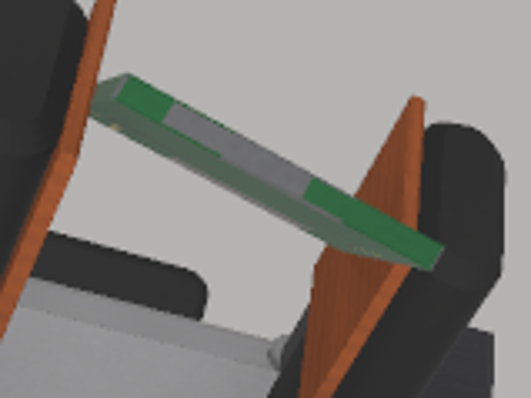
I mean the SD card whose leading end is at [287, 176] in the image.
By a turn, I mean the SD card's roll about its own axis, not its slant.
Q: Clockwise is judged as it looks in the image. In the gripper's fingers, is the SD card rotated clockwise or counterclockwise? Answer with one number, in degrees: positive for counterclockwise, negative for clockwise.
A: -12

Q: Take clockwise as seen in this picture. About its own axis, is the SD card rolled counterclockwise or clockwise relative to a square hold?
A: clockwise

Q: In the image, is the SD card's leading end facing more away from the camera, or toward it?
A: toward

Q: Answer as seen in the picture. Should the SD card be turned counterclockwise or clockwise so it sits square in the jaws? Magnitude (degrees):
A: 12° counterclockwise
